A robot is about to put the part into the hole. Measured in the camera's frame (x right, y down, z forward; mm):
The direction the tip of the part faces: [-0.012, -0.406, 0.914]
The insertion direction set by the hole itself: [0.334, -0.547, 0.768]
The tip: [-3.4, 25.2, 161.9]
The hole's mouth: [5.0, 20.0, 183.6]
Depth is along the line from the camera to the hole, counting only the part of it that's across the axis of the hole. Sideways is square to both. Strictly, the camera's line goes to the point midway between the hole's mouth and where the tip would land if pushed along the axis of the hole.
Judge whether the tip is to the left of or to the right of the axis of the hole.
left
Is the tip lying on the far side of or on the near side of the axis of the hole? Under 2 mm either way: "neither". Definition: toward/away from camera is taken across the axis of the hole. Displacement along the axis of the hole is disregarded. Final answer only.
near side
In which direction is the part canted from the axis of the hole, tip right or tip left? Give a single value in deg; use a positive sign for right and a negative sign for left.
-15
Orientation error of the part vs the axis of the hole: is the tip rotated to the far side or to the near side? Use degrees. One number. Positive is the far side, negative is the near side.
18
